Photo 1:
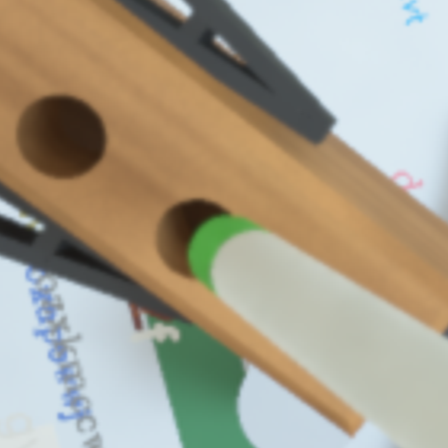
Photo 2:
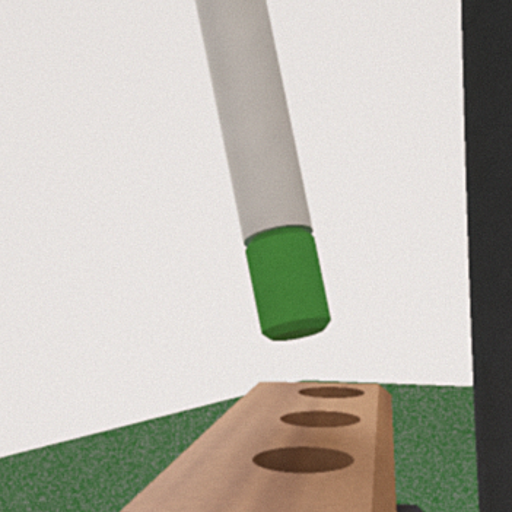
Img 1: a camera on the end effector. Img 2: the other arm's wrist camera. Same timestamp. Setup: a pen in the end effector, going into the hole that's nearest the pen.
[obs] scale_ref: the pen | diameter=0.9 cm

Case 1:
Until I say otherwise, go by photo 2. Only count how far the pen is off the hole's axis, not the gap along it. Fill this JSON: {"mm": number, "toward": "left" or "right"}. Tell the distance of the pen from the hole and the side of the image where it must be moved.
{"mm": 2.8, "toward": "right"}

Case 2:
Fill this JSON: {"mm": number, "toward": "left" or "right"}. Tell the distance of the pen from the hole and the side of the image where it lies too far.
{"mm": 2.8, "toward": "left"}

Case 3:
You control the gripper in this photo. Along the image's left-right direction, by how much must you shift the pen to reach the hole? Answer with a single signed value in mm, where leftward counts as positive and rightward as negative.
-2.8 mm

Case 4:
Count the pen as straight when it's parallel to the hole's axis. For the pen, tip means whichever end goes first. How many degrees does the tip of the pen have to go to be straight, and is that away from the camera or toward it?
15°, away from the camera

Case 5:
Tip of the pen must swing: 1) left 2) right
1

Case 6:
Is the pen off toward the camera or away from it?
away

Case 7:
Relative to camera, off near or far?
Far

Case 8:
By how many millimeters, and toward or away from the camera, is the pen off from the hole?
3.5 mm away from the camera.
